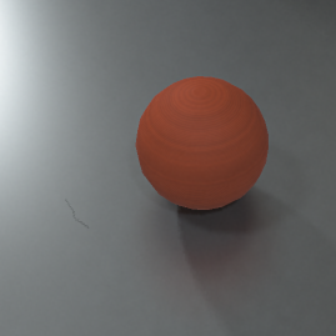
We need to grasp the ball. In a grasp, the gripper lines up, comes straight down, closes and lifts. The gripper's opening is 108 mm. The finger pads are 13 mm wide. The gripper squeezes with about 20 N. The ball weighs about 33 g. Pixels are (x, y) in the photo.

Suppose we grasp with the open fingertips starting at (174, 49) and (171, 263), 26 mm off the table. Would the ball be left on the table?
No
